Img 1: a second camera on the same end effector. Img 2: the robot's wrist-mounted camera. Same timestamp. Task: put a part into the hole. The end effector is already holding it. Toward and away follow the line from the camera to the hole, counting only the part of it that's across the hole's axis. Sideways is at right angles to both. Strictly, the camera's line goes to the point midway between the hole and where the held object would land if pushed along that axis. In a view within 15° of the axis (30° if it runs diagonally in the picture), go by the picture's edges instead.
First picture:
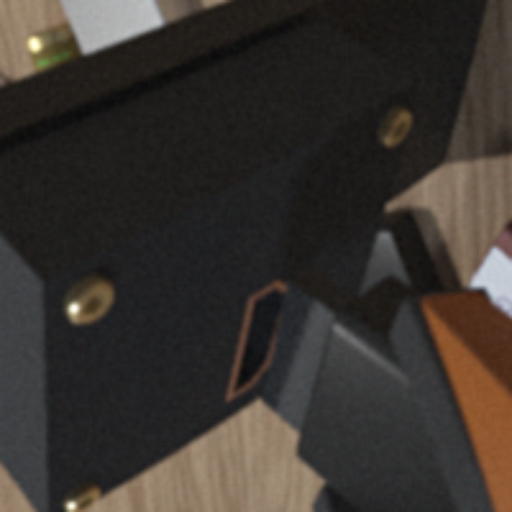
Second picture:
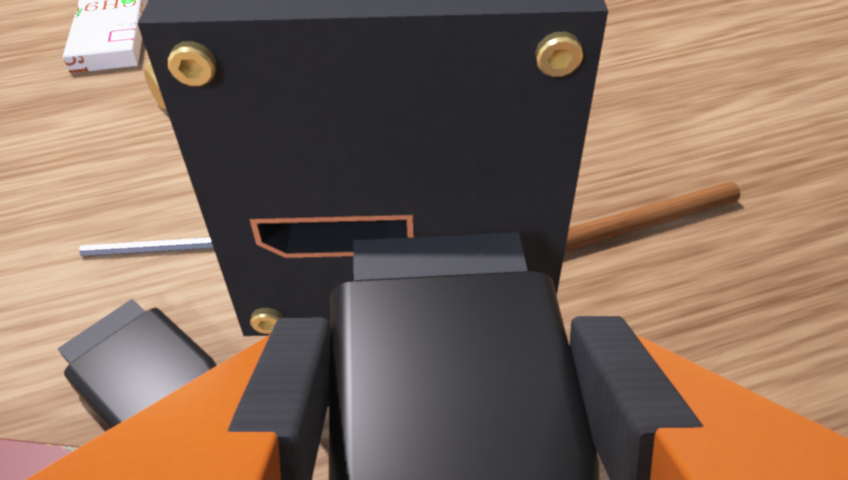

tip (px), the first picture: (291, 331)
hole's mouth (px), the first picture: (259, 339)
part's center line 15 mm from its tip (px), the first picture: (375, 397)
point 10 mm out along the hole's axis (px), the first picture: (303, 380)
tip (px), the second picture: (435, 251)
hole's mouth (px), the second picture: (334, 237)
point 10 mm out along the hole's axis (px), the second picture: (329, 284)
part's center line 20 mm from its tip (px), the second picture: (449, 369)
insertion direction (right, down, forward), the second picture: [-0.02, -0.72, 0.69]
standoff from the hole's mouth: 10 mm
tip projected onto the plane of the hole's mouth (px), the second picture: (433, 205)
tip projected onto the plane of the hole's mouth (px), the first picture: (242, 288)

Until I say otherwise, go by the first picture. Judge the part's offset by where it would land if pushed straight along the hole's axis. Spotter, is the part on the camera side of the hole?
Yes

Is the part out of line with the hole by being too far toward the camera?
Yes

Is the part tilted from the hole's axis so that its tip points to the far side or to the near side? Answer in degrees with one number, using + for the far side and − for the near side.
2

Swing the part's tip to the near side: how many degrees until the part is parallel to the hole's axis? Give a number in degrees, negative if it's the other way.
2

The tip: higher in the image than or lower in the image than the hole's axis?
higher

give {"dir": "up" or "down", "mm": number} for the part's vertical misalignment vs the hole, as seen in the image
{"dir": "up", "mm": 4}

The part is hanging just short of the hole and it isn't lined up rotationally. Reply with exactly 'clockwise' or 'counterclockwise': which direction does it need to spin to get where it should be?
counterclockwise

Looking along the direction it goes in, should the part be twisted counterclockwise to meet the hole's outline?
Yes.

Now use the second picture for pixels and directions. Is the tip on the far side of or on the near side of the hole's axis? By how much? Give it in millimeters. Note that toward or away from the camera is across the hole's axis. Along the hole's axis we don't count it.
8 mm to the near side

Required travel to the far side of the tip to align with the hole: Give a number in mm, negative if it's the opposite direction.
8

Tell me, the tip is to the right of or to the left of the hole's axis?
right

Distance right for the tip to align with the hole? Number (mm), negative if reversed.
-15
